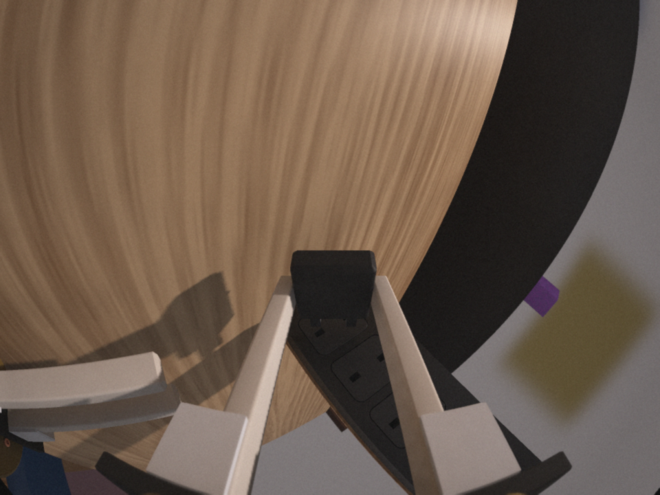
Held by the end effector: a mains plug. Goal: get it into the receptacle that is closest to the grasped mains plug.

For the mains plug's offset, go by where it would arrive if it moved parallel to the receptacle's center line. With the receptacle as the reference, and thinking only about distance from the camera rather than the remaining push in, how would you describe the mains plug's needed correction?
Further from the camera
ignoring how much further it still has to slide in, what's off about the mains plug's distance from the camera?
it's too close
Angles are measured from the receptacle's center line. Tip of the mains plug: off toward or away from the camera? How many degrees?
Toward, 4°
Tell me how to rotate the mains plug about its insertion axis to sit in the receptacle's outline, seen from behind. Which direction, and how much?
Counterclockwise, 36 degrees
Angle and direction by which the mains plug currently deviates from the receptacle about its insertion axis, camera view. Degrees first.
36° clockwise
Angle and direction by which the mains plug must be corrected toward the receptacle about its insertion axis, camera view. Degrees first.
36° counterclockwise
